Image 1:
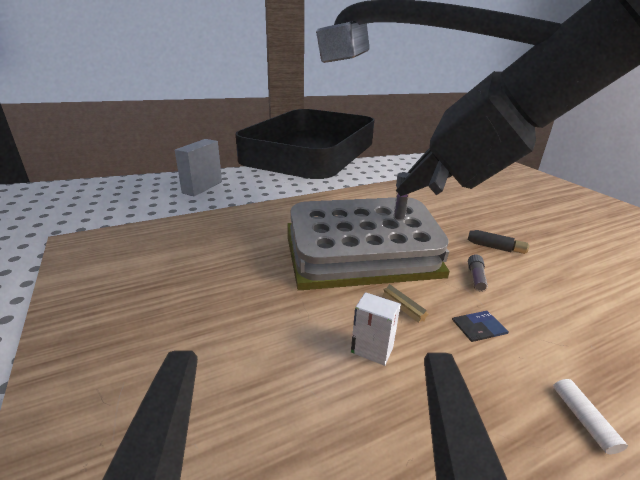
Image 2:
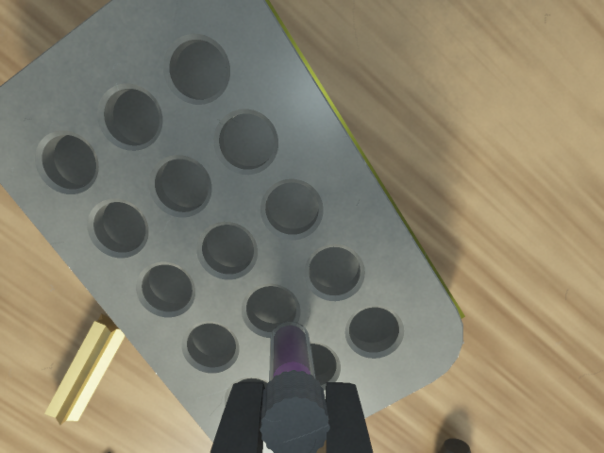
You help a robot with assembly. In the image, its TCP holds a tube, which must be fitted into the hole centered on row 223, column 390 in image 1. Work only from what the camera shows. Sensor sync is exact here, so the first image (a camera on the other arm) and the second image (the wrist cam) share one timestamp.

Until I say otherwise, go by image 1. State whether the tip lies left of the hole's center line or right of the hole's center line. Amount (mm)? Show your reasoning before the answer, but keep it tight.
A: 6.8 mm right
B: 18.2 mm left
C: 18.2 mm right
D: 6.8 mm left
Tip at x=399, y=218, hole at x=390, y=223
Gap along the axis ≈ 4.2 mm
Pushed straight in, it lands at x=398, y=222
Its miss has a component of 7.6 px right
Scale that way ≈ 1.12 px/mm
Offset = 7.6 / 1.12 = 6.8 mm
Final answer: A
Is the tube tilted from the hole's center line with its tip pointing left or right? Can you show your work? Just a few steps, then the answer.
Tip at x=399, y=218
30 mm back along its center line: x=403, y=187
If it were straight, that would be at x=405, y=189
The difference has a component of 2.0 px left
At about 1.19 px/mm, that's 2.0 / 1.19 = 1.7 mm
Its rear end leans asin(1.7 / 30) = 3° that way, so its tip points right
Final answer: right
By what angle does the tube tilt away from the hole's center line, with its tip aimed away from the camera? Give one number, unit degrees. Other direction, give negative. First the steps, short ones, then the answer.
Tip at x=399, y=218
30 mm back along its center line: x=403, y=187
If it were straight, that would be at x=405, y=189
The difference has a component of 1.6 px away from the camera
At about 0.56 px/mm, that's 1.6 / 0.56 = 2.9 mm
Its rear end leans asin(2.9 / 30) = 6° that way, so its tip points toward the camera
Final answer: -6
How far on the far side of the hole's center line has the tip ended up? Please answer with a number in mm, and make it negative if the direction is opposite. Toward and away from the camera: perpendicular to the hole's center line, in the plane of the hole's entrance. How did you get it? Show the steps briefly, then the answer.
Image 1: tip at x=399, y=218, hole at x=390, y=223
Image 2: tip at x=289, y=338, hole at x=270, y=311
Let g be the gap along the axis, d the offset away from image 1's camera, and s the offset to the right in image 1
s ≈ 6.8 mm
In image 1 it looks 6.0 mm out along the axis: 0.83 g + 0.55 d - 0.01 s = 6.0
In image 2 it looks 6.7 mm across the axis (right is positive): 0.93 d + 0.36 s = 6.7
Solving: g = 4.3 mm, d = 4.6 mm
Final answer: 4.6
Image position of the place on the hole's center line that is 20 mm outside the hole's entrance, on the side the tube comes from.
x=394, y=204
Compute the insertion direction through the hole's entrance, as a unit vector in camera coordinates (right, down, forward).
[-0.05, 0.80, 0.59]
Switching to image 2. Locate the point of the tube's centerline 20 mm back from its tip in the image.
x=291, y=373
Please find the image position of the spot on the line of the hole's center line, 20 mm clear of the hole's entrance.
x=263, y=346
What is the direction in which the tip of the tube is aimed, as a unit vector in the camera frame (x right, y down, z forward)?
[-0.06, -0.20, 0.98]
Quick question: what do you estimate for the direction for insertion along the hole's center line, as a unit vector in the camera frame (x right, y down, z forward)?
[0.02, -0.27, 0.96]
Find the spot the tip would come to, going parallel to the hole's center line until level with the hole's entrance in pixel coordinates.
x=290, y=331
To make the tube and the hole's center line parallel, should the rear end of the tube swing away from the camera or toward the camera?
away
